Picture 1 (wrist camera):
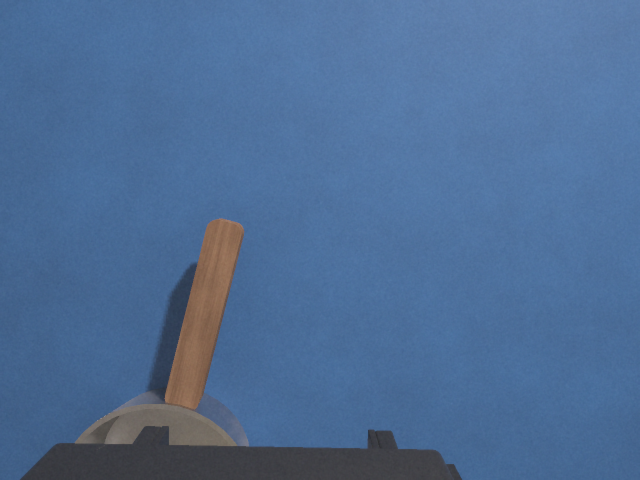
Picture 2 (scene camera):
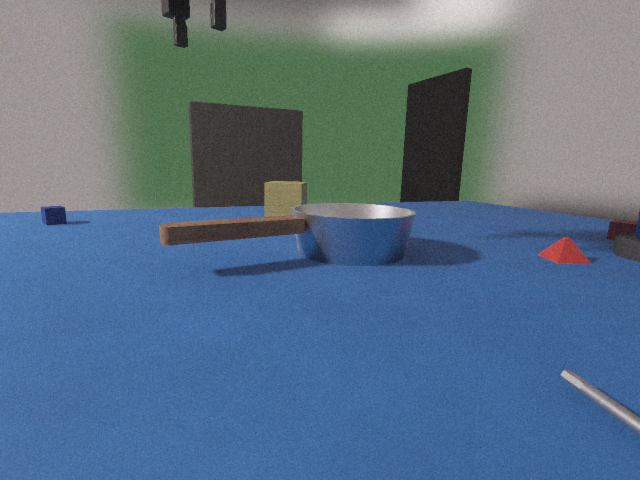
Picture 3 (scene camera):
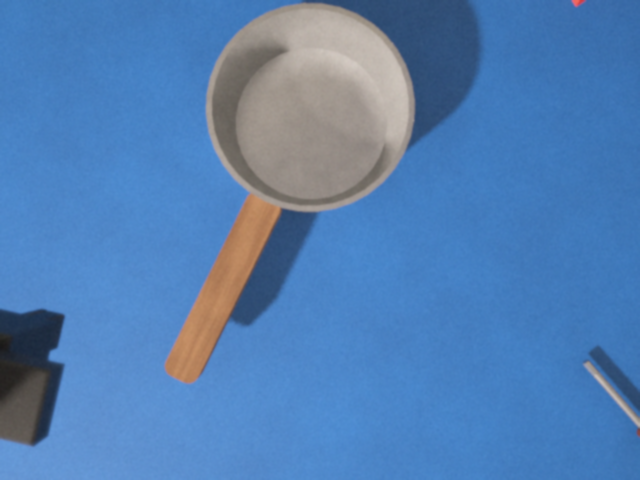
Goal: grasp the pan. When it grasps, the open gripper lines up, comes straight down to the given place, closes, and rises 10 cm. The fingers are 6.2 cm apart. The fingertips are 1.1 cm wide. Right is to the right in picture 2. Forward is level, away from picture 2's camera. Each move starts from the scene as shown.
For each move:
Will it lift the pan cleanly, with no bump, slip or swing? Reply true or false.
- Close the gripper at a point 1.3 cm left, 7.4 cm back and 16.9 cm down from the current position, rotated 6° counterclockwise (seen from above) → false
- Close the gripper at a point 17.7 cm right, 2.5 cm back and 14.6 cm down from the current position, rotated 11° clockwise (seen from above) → false
